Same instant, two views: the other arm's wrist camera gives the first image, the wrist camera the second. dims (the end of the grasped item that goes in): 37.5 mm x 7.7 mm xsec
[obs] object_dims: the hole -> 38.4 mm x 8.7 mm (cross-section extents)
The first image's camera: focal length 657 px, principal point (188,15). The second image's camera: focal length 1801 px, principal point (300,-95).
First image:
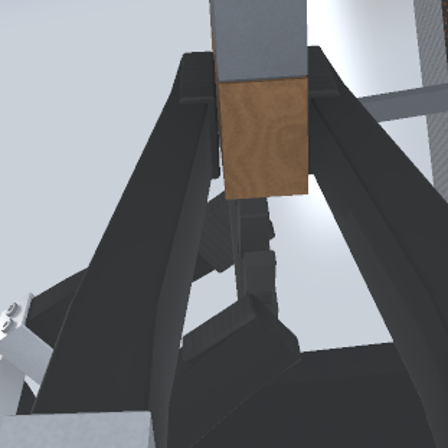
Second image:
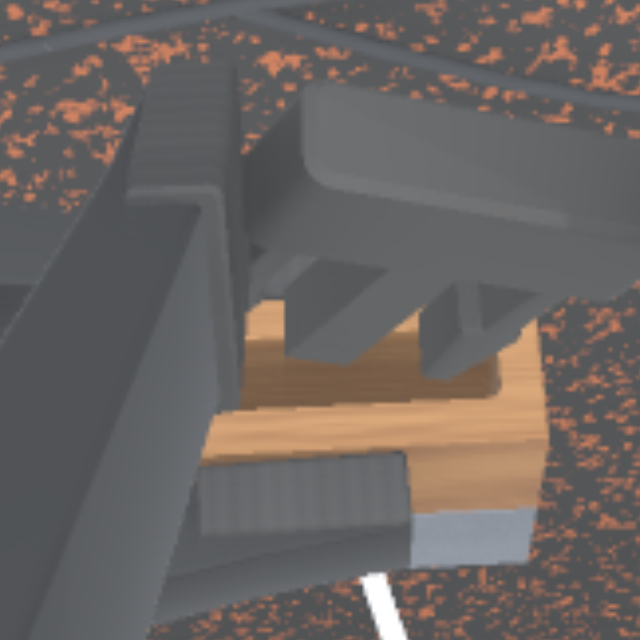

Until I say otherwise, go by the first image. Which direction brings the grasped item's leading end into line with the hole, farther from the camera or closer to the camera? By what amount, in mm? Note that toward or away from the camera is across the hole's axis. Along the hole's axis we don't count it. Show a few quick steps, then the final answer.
The first image: leading end at (253,202), hole at (255,141)
The second image: leading end at (313,328), hole at (337,369)
Let g be the gap along the axis, d the offset away from the first image's camera, and s the offset to the right in the first image
s ≈ -1.2 mm
In the first image it looks 16.0 mm out along the axis: 0.85 g - 0.52 d = 16.0
In the second image it looks -2.0 mm across the axis (right is positive): 1.0 d - 0.01 s = -2.0
Solving: g = 17.6 mm, d = -2.0 mm
Answer: Farther, 2.0 mm

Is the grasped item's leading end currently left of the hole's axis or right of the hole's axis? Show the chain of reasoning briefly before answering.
Leading end at (253,202), hole at (255,141)
Gap along the axis ≈ 17.5 mm
Pushed straight in, it lands at (250,146)
Its miss has a component of 4.8 px left
Scale that way ≈ 3.88 px/mm
Offset = 4.8 / 3.88 = 1.2 mm
Answer: Left

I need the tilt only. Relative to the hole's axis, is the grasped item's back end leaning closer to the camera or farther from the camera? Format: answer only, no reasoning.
Farther

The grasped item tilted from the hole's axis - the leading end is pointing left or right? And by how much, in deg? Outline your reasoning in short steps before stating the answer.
Leading end at (253,202)
30 mm back along its center line: (251,248)
If it were straight, that would be at (256,291)
The difference has a component of 3.6 px left
At about 3.45 px/mm, that's 3.6 / 3.45 = 1.0 mm
Its back end leans asin(1.0 / 30) = 2° that way, so its leading end points right
Answer: Right, 2°
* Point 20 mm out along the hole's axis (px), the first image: (258,205)
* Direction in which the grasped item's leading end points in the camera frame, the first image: [-0.06, -0.67, -0.74]
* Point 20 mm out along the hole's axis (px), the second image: (329,307)
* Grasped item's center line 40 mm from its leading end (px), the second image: (489,180)
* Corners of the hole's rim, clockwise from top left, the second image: (176,343), (495,326), (502,397), (176,414)
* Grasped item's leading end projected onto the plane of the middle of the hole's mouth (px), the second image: (321,382)
